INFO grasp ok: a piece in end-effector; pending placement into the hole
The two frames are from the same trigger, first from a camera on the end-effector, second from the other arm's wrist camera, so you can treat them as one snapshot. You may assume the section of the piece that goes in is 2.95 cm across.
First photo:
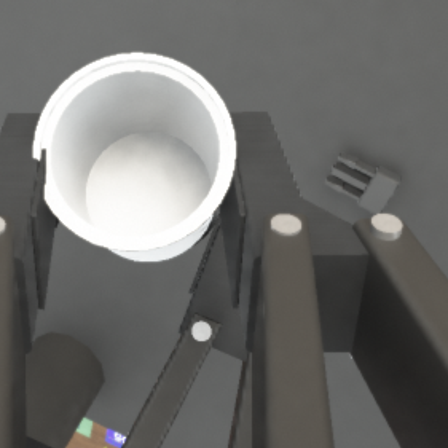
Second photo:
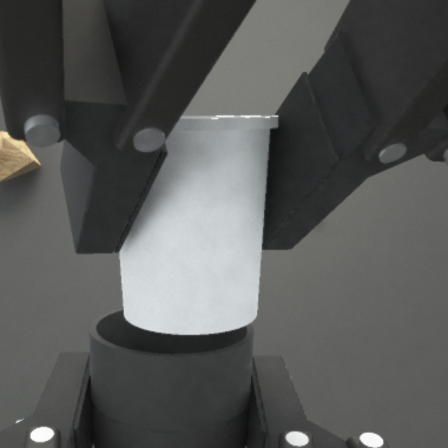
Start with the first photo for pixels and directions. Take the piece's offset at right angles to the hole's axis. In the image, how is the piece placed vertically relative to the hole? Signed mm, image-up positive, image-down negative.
-9.5 mm
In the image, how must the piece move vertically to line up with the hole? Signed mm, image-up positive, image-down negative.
+9.5 mm
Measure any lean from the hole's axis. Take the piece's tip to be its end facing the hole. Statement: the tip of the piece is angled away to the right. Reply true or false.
true
